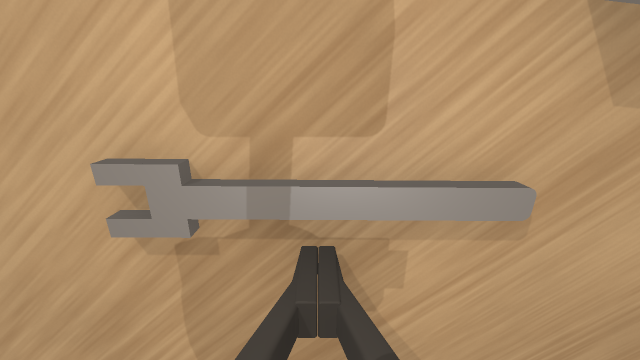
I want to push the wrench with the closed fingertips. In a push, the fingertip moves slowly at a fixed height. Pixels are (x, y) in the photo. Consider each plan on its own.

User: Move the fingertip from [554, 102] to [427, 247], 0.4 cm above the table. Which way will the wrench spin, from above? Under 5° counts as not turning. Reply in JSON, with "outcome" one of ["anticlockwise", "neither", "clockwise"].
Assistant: {"outcome": "clockwise"}

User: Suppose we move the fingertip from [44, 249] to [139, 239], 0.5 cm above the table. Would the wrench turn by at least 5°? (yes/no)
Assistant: no

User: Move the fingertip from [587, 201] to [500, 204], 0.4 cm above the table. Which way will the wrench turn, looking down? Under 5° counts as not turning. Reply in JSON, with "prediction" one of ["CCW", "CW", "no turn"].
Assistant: {"prediction": "no turn"}
